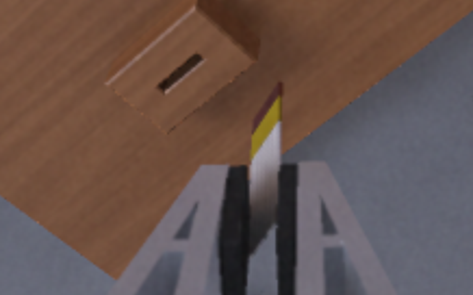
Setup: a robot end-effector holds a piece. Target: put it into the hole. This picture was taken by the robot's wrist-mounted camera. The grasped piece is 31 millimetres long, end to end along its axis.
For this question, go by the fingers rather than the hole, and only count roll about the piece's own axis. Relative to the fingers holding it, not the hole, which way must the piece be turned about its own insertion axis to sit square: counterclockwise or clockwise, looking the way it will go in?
Counterclockwise
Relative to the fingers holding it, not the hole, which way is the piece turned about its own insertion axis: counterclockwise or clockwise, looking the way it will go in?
Clockwise
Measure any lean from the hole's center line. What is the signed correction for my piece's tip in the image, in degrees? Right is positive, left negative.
2°
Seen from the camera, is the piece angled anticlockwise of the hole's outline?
Yes
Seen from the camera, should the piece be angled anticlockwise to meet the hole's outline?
No
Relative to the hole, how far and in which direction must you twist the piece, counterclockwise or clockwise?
Twist it 16° clockwise.
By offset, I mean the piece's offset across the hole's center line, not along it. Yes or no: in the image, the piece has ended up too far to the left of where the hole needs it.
No
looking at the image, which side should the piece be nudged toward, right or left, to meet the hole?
left
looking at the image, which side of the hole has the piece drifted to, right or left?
right
